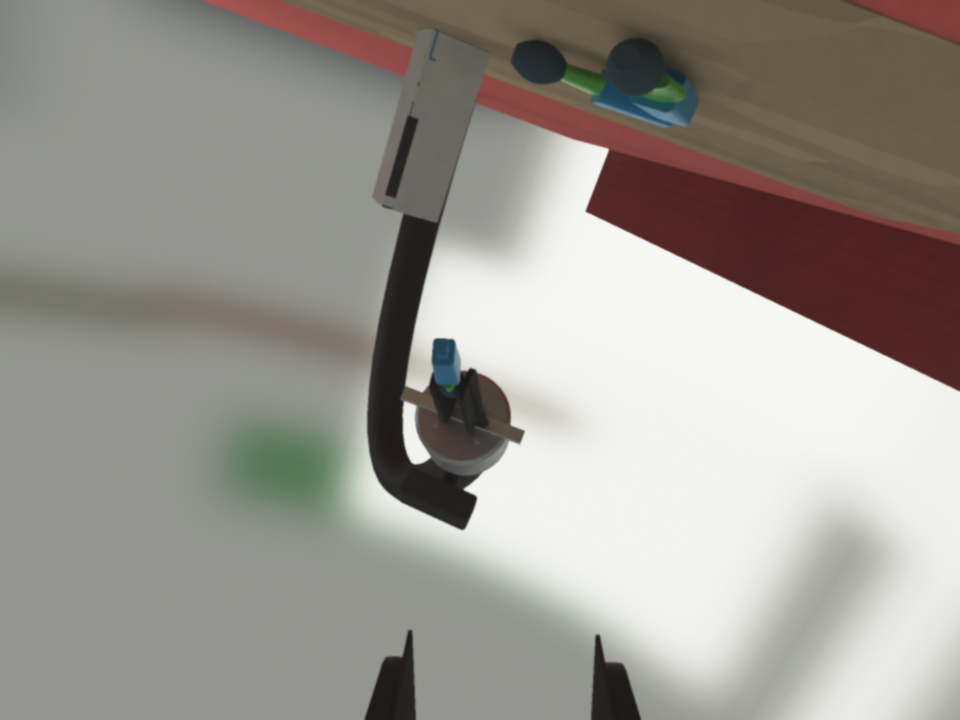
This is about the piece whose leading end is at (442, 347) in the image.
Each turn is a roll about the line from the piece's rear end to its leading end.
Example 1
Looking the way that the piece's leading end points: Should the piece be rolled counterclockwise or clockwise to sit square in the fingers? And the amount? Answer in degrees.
counterclockwise, 18.2°
